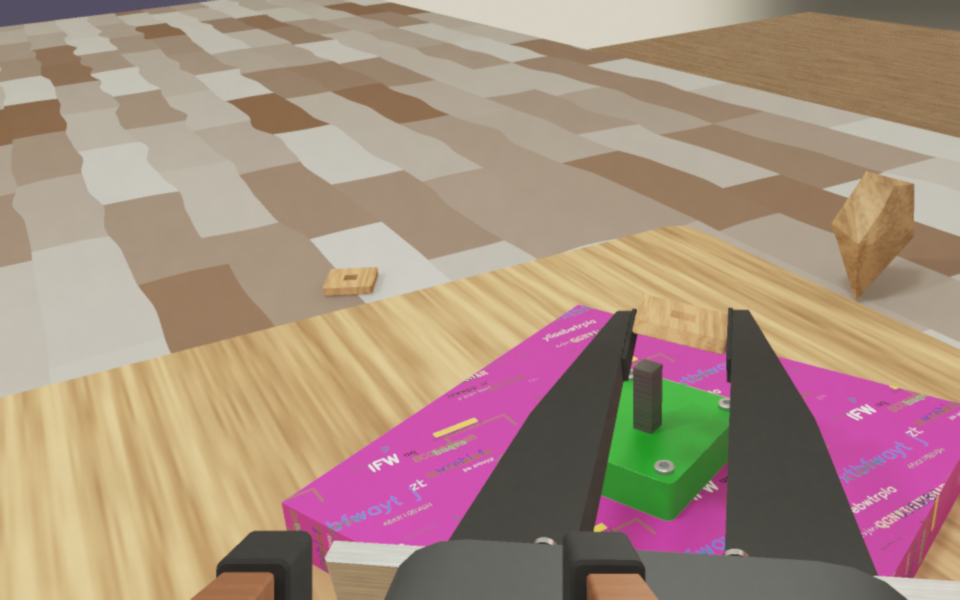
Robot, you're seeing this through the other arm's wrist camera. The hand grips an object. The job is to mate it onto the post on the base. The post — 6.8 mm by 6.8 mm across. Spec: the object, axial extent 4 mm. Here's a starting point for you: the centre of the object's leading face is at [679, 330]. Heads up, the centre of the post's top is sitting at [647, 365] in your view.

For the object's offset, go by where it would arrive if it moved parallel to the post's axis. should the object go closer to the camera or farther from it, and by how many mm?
farther from the camera, 10.1 mm
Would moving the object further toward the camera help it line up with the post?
No
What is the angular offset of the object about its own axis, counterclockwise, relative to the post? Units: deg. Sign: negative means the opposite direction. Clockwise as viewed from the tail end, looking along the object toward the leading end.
24
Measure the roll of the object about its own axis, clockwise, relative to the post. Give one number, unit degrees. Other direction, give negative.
-24
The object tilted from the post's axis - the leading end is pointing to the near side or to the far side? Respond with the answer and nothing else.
Near side
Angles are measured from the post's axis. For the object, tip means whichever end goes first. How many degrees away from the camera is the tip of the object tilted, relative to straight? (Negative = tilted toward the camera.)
-9°
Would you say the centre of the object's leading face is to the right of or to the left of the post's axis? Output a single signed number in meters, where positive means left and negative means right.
-0.0093
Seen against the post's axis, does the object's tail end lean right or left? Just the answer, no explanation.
Right
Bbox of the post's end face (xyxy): [632, 358, 662, 372]
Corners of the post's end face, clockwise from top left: [632, 367], [643, 358], [662, 363], [651, 372]
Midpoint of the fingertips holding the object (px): [682, 319]
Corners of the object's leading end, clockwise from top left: [639, 306], [724, 327], [724, 355], [631, 332]
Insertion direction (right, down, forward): [0.07, 0.91, 0.42]
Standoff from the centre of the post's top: 0.0178 m
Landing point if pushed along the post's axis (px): [678, 382]
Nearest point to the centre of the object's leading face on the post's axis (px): [648, 314]
